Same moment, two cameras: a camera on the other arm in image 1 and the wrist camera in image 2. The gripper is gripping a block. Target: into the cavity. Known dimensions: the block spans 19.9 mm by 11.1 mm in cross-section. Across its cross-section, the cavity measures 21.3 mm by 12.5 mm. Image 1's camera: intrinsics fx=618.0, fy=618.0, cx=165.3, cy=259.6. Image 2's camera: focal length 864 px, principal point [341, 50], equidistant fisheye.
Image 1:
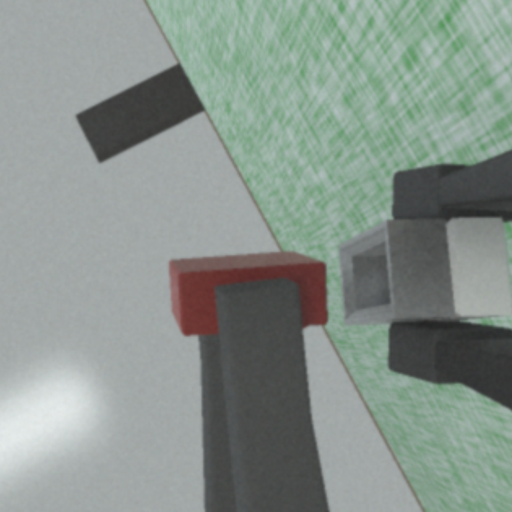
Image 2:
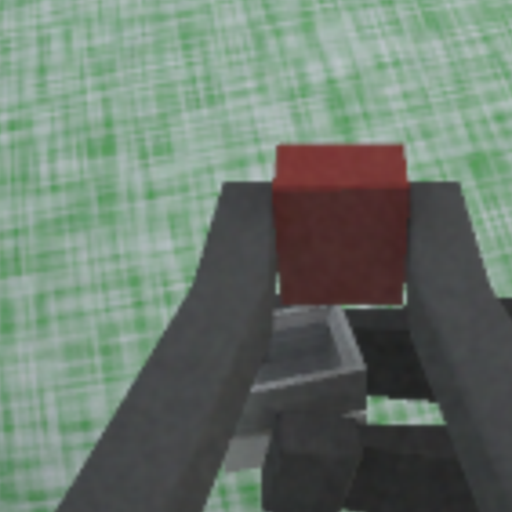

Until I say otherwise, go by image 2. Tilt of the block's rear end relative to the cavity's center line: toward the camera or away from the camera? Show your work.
If it were straight, the block would be seen about 47° from end-on
It's seen about 44° from end-on
Its rear end leans 47 - 44 = 3° toward the camera, so its leading end points away from the camera
=> Toward
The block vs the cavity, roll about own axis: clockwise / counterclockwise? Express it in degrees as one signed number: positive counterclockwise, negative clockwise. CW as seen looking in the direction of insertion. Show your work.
Across its leading end, its midline runs from [286, 284] to [398, 283]
Matched to the cavity, that would run from [287, 294] to [395, 273]
So it's rolled about 15° clockwise
=> -15
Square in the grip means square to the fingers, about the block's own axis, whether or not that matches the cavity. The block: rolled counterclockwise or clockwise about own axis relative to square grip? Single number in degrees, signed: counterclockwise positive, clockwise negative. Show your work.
Across its leading end, its midline runs from [286, 284] to [398, 283]
Square in the fingers, that would run from [286, 284] to [398, 283]
So it's rolled about 0°
=> 0
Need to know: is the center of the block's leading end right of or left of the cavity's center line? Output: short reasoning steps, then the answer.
Leading end at [342, 284], cavity at [277, 347]
Gap along the axis ≈ 14.9 mm
Pushed straight in, it lands at [344, 344]
Its miss has a component of 66.6 px right
Scale that way ≈ 5.58 px/mm
Offset = 66.6 / 5.58 = 11.9 mm
=> Right
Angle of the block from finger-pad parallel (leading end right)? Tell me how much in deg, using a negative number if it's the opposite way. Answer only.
1
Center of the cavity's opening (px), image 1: [363, 277]
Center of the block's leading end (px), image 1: [310, 284]
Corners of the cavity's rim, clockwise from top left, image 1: [343, 256], [381, 238], [386, 302], [348, 310]
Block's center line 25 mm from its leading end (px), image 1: [179, 294]
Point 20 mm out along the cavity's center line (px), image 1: [269, 279]
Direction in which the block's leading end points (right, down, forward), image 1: [0.99, -0.07, 0.07]
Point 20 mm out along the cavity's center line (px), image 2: [269, 265]
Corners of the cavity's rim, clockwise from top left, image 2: [214, 334], [326, 313], [344, 359], [224, 383]
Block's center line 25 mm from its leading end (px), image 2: [340, 168]
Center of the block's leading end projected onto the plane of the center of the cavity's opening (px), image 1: [387, 282]
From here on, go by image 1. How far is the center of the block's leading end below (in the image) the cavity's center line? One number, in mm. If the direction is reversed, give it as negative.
1.1
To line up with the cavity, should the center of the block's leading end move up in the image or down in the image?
Up
